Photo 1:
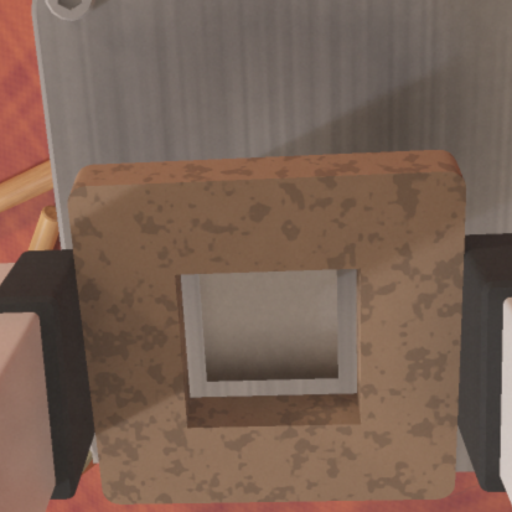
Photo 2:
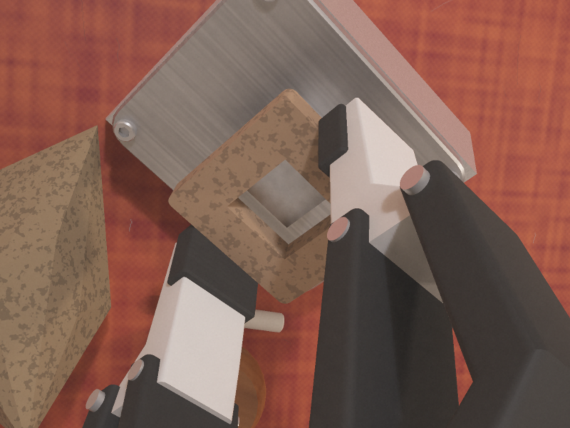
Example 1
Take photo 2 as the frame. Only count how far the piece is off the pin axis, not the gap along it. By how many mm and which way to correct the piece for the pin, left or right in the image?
1 mm left

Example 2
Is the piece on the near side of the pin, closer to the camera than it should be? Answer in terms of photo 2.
No

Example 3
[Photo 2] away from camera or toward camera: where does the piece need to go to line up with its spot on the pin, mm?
toward camera, 1 mm
